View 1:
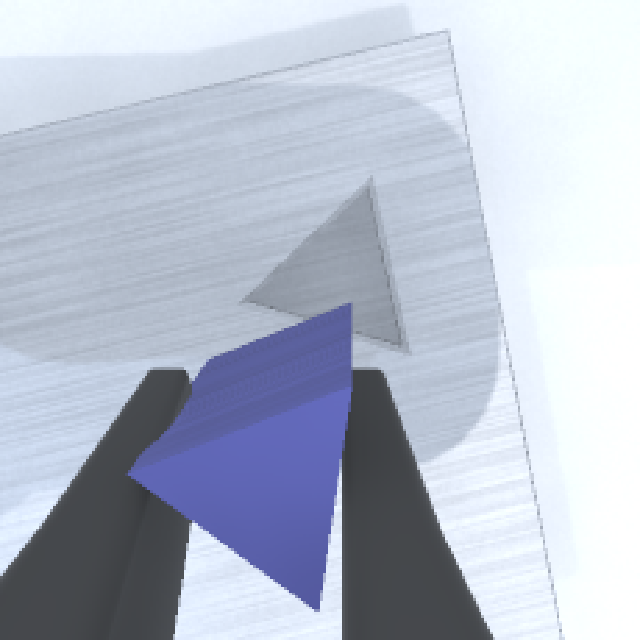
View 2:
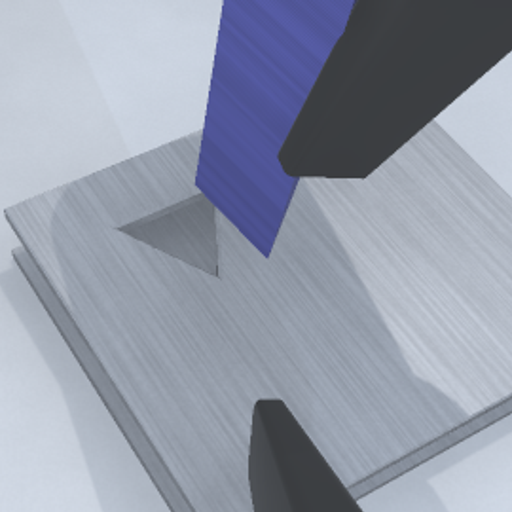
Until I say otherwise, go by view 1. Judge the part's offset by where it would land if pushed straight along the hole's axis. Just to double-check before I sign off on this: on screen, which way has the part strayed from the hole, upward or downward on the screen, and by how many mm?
Downward, 11.3 mm
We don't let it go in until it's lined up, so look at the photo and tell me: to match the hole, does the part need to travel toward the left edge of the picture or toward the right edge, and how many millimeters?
Toward the right edge, 6.9 mm
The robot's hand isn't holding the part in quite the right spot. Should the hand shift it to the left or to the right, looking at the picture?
It should shift it to the right.
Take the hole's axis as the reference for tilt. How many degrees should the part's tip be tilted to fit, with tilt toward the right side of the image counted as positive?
-5°
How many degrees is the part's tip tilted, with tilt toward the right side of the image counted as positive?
5°
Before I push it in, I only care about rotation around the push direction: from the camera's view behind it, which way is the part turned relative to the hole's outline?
Clockwise
